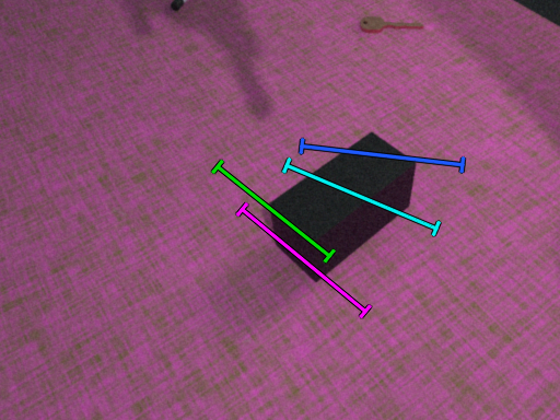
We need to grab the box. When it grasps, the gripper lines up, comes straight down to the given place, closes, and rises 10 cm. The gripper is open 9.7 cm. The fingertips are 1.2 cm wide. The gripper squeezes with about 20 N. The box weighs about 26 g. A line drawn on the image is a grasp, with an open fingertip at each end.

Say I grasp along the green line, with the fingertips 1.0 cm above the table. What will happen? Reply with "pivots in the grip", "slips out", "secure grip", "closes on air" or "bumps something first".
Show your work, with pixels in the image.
Open fingertips: (217, 166) and (329, 255)
Way in: a finger hits the box at (332, 223).
Answer: bumps something first
